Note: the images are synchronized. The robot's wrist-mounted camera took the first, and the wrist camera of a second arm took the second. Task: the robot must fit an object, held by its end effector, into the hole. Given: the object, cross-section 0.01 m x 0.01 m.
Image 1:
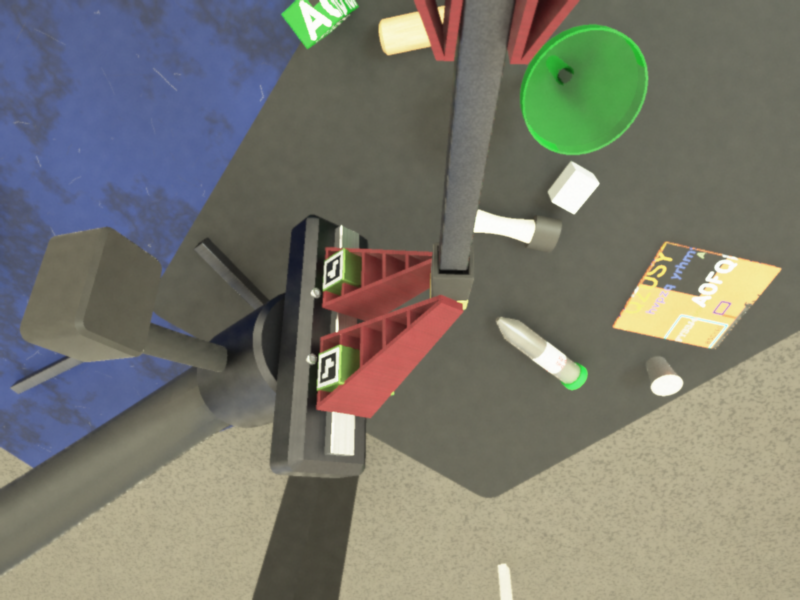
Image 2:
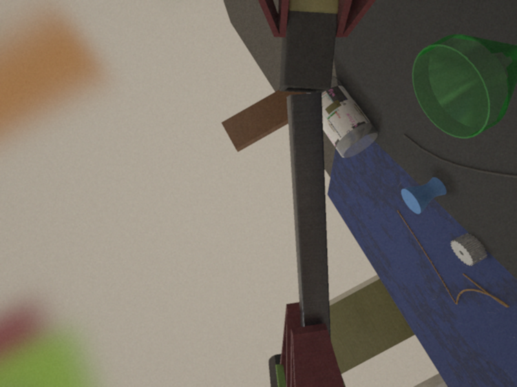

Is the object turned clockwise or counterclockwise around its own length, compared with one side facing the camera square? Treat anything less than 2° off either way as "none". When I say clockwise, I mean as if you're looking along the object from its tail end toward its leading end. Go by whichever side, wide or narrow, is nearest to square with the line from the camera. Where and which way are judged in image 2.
clockwise
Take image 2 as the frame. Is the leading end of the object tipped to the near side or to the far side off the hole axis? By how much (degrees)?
near side, 1°
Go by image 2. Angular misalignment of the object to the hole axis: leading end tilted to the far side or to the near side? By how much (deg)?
near side, 1°
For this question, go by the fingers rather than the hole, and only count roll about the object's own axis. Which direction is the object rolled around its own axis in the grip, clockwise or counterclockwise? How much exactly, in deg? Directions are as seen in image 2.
0°
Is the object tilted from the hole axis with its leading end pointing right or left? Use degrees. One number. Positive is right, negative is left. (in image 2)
-7
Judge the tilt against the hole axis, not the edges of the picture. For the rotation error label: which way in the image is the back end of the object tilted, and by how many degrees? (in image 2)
Right, 7°
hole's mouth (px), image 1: (453, 260)
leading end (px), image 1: (452, 257)
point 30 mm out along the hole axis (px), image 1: (461, 214)
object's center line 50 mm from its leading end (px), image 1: (466, 150)
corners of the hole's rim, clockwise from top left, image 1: (438, 246), (468, 246), (469, 273), (438, 273)
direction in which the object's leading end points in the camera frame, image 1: [0.02, 0.50, 0.87]
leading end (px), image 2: (303, 94)
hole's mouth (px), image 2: (303, 90)
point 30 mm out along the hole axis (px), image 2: (296, 179)
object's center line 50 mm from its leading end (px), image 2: (310, 237)
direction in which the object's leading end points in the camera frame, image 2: [-0.08, -0.97, -0.22]
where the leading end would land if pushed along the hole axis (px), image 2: (303, 90)
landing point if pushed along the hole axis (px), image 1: (452, 259)
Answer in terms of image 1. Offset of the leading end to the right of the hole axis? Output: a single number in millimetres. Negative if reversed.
-0.4
